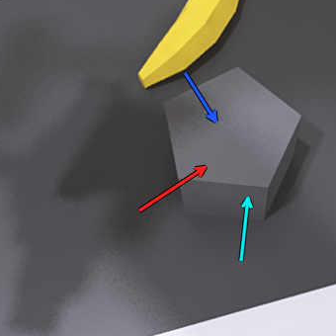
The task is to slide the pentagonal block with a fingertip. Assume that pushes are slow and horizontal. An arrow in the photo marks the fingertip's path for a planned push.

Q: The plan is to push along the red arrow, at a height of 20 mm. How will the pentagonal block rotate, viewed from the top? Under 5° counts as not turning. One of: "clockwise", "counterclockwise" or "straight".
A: straight
